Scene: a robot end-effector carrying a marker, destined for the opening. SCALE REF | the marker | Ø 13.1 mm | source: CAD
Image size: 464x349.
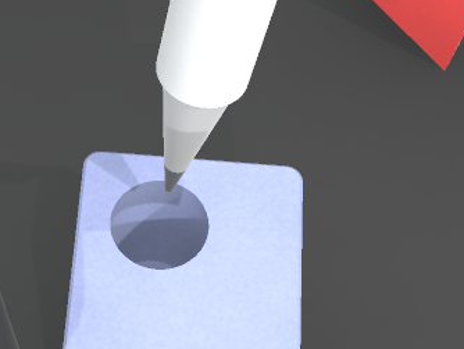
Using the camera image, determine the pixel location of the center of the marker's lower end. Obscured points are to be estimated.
(168, 188)
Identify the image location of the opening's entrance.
(159, 224)
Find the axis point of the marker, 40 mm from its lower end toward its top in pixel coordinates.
(219, 12)
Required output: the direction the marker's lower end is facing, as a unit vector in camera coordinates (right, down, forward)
[-0.10, 0.52, 0.85]
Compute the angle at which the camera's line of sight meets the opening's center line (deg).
26°
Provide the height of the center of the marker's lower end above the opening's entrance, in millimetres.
7 mm
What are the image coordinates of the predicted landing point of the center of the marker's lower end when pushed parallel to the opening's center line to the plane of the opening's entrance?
(166, 207)
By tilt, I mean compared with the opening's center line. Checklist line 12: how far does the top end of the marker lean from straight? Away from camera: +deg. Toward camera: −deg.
8°
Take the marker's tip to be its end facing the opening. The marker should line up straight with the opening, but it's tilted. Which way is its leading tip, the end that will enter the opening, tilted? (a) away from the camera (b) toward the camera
b
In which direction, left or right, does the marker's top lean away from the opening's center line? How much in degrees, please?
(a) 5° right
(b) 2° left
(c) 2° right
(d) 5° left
a
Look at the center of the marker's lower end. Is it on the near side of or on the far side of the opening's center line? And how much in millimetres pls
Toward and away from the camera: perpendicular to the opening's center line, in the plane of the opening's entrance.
Far side, 3 mm
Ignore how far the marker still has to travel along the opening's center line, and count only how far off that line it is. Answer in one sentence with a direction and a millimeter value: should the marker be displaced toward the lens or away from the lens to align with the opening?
It should be displaced 3 mm toward the lens.
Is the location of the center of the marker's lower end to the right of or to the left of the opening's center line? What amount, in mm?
Right, 1 mm
